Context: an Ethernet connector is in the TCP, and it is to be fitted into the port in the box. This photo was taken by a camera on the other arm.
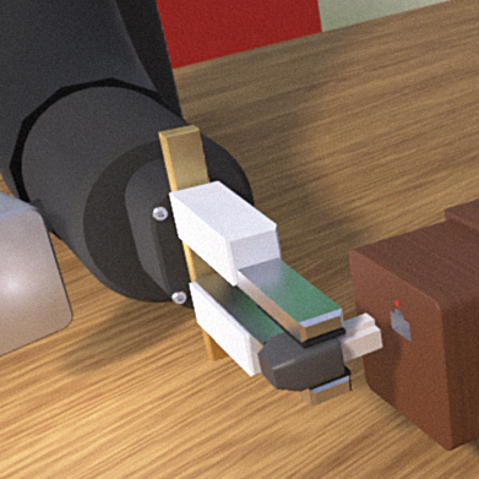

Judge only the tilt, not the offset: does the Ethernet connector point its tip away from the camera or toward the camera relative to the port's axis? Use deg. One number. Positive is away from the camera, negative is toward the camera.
-1.9
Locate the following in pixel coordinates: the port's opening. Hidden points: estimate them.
(400, 326)
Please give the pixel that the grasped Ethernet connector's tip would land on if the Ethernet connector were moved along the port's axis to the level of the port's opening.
(398, 321)
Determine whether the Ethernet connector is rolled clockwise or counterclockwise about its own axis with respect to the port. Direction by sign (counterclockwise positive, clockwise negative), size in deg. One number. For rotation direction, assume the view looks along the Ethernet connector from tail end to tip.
-2.5
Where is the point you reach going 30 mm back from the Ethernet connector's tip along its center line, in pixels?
(286, 364)
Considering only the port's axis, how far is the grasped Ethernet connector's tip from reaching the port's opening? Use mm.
9.5 mm
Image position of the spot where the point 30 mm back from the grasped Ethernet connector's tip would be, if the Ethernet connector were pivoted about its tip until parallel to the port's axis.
(286, 361)
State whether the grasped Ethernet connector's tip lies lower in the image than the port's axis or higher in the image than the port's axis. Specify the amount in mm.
Higher, 1.6 mm
